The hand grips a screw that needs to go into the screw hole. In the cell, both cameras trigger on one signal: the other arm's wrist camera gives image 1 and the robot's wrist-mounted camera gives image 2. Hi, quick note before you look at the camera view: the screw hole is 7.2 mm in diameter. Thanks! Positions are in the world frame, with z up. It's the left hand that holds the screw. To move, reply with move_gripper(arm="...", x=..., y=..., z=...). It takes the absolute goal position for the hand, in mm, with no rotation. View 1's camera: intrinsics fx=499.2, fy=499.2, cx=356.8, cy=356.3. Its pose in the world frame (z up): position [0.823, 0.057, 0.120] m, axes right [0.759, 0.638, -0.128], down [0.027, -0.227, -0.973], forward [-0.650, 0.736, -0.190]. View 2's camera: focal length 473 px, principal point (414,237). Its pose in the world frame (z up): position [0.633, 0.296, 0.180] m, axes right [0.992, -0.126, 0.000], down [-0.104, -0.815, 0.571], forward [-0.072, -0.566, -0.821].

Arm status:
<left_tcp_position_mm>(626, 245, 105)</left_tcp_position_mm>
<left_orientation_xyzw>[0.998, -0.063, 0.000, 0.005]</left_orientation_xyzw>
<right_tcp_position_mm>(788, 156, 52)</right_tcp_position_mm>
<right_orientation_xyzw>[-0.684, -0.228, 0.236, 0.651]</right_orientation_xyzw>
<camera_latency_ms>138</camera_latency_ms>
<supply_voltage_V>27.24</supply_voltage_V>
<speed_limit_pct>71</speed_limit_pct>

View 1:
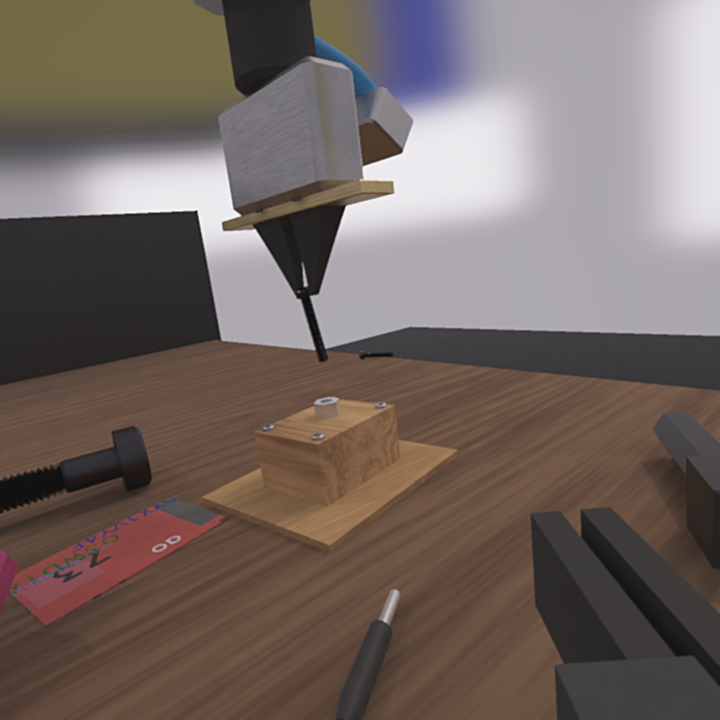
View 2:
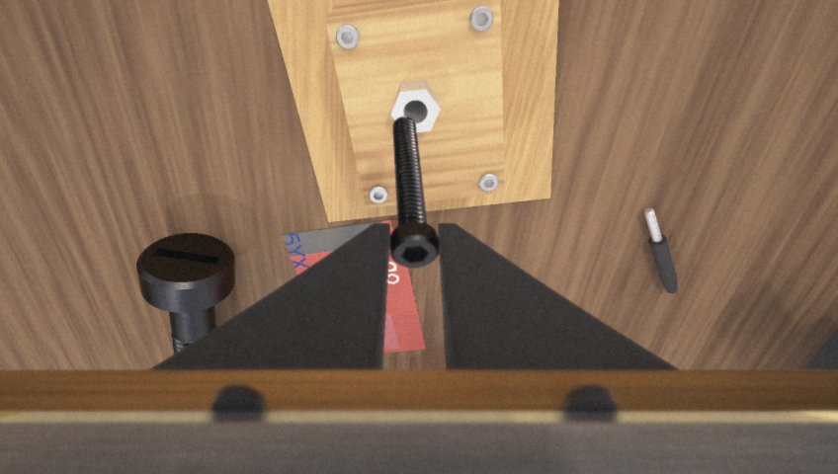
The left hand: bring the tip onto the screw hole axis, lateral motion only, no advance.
move_gripper(arm="left", x=628, y=240, z=105)
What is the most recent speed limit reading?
71%
